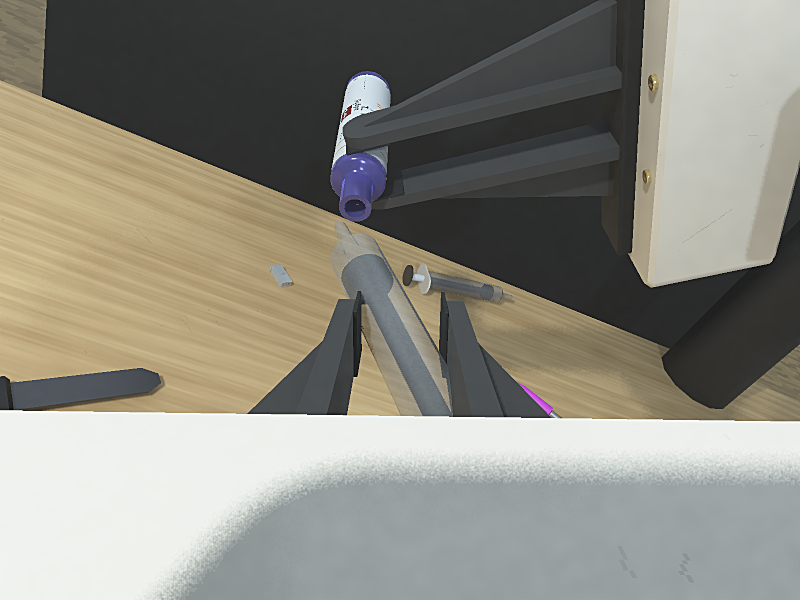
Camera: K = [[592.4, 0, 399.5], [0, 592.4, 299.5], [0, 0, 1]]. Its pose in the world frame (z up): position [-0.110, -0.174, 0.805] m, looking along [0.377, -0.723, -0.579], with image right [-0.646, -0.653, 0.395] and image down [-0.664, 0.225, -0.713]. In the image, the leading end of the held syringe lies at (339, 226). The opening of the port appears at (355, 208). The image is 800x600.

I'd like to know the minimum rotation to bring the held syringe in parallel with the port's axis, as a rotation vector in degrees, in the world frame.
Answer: [-5, -7, -19]

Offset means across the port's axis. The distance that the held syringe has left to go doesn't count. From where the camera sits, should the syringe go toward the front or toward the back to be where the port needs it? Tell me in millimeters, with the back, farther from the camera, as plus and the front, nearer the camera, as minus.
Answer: +0.9 mm

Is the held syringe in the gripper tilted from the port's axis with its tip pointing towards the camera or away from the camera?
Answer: Away

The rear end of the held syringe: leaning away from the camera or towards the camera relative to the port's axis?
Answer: Towards

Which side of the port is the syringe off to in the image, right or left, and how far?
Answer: Left, 4.2 mm

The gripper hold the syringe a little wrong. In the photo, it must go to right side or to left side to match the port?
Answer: Right side

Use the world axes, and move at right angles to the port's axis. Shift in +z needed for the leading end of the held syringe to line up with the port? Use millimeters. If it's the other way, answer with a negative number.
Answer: +0.1

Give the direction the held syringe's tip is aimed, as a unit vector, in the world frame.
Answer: [0.91, -0.41, -0.08]

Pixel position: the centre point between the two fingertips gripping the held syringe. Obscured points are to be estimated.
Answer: (400, 322)

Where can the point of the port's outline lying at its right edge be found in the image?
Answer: (365, 209)

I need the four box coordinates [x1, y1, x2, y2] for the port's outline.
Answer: [344, 199, 365, 217]

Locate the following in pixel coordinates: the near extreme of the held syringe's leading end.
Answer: (340, 221)

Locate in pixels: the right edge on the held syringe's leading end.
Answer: (345, 226)

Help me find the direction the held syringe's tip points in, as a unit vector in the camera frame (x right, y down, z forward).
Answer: [-0.35, -0.64, 0.68]

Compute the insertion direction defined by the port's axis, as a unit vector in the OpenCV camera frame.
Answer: [0.01, -0.69, 0.73]

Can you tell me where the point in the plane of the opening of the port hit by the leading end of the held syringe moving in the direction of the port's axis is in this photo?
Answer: (343, 204)
